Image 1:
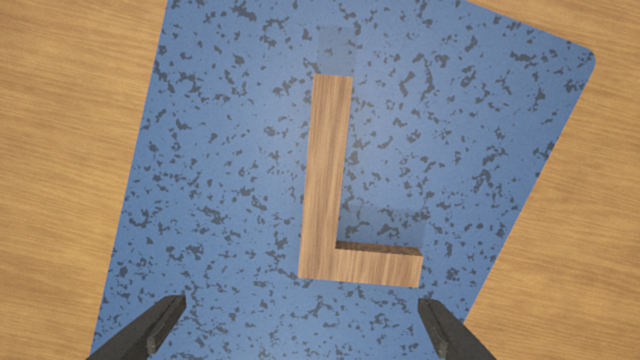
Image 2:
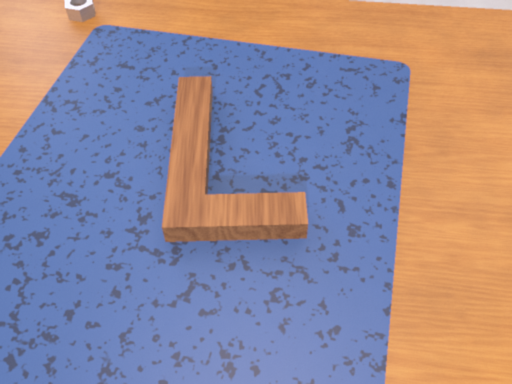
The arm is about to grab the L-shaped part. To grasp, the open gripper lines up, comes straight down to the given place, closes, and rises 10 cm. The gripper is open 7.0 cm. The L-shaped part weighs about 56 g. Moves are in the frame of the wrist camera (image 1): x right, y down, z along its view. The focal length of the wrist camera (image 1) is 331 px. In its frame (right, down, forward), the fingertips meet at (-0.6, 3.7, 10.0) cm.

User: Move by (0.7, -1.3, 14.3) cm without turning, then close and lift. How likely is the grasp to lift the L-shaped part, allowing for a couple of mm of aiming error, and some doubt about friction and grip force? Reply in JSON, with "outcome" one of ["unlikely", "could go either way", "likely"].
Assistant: {"outcome": "could go either way"}

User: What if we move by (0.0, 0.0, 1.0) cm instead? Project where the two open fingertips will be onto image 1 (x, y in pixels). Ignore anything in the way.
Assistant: (198, 289) and (408, 292)

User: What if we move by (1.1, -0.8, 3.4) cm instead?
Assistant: (247, 250) and (419, 252)

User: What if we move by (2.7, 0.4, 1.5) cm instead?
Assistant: (279, 296) and (481, 299)

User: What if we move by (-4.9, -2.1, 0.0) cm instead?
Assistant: (26, 232) and (256, 235)

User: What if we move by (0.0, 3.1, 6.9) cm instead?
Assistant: (240, 312) and (377, 314)
